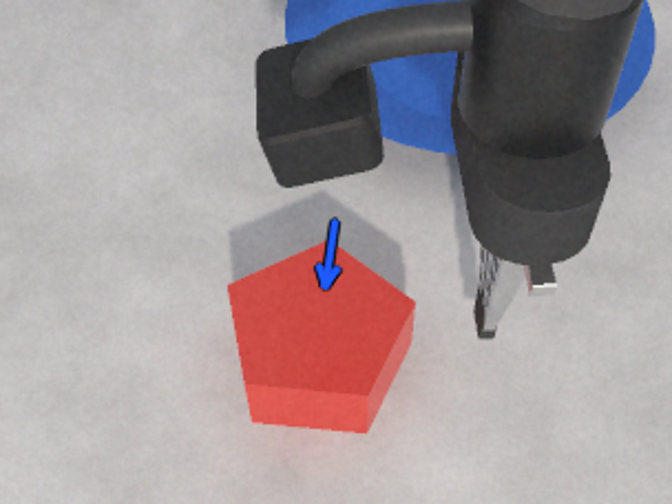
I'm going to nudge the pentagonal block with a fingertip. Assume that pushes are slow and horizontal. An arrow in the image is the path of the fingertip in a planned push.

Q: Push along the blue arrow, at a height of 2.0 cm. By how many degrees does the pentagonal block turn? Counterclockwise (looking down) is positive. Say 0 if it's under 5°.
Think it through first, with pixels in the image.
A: The push goes from (335, 222) to (325, 285).
In the image, it goes mostly down.
The center of mass is at (318, 340). Projected to the push's height, it's at (317, 336).
The push's line passes through the center of mass.
Pushing down, through the center of mass, slides it with almost no turn.
Answer: 0
